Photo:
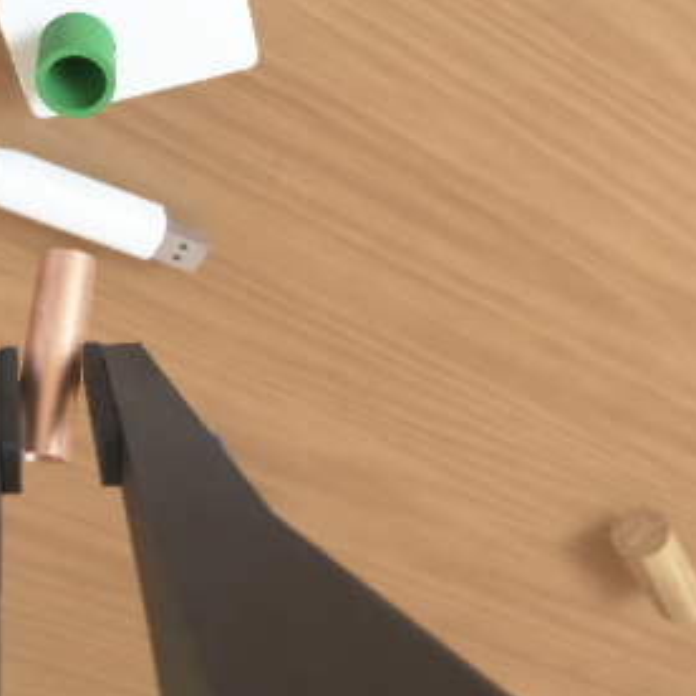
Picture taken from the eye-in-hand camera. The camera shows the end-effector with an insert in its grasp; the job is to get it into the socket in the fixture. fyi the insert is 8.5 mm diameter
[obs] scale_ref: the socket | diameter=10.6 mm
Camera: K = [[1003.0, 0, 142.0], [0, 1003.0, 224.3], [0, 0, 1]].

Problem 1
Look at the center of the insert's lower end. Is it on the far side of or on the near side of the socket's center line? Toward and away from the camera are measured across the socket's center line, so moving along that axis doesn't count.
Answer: Far side
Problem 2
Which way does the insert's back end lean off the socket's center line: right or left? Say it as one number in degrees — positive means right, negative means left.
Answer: -5
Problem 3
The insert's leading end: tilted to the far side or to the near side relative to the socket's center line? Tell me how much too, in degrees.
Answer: 32° to the near side
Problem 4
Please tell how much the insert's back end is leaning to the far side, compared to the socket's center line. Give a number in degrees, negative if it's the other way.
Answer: 32
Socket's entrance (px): [75, 83]
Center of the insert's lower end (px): [67, 258]
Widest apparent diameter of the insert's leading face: 58 px
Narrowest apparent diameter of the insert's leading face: 19 px
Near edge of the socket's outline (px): [76, 55]
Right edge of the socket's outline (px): [106, 84]
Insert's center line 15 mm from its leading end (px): [53, 357]
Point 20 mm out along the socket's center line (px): [73, 146]
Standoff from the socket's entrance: 34.9 mm
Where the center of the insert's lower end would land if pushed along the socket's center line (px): [73, 134]
